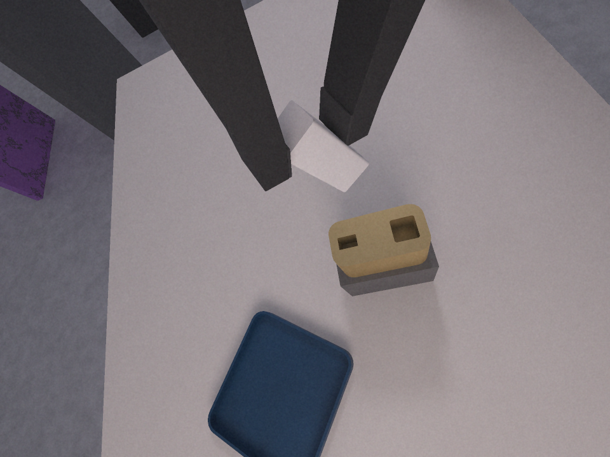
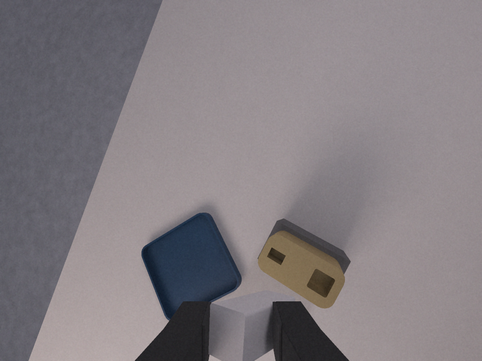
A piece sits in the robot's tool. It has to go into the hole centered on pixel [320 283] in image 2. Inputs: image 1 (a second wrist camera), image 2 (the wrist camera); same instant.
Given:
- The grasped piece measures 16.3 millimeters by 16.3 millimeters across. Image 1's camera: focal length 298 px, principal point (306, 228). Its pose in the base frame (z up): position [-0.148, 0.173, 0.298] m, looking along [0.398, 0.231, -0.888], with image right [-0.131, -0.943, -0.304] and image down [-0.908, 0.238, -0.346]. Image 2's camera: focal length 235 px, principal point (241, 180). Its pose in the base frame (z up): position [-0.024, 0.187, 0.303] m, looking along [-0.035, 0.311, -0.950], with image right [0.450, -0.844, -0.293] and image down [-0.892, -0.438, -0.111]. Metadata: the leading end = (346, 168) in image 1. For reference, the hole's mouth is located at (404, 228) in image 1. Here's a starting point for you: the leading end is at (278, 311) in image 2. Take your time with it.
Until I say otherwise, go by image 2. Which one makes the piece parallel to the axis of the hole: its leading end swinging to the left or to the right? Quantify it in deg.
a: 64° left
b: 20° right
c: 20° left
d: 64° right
c
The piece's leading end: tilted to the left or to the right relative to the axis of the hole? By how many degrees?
20° right
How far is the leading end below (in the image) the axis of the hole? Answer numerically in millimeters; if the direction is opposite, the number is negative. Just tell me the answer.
-11.8
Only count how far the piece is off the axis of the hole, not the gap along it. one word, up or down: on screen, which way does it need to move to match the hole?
down
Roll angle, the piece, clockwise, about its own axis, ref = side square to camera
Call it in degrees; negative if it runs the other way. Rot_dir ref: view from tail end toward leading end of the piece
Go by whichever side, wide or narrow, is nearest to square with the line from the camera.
30
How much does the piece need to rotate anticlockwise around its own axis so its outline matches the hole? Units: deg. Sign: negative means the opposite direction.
-27
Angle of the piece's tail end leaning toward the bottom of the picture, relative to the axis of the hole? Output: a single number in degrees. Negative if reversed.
-8
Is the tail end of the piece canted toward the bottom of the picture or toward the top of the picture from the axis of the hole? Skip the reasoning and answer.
Up
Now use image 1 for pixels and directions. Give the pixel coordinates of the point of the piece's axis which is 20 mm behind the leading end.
(318, 150)
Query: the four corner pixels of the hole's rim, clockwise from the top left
(389, 220), (413, 214), (420, 237), (395, 242)
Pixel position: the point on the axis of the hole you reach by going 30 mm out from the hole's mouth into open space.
(403, 211)
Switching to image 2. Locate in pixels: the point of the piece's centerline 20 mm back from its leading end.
(254, 321)
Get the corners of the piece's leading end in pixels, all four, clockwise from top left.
(264, 289), (295, 296), (294, 337), (262, 326)
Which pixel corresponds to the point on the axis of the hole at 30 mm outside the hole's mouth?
(321, 296)
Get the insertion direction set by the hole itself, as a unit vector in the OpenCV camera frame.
[0.29, 0.11, 0.95]
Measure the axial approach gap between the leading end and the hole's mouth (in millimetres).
90.8
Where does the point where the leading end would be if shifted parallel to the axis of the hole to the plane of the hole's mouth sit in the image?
(294, 265)
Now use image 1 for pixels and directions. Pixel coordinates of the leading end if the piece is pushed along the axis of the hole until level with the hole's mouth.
(370, 235)
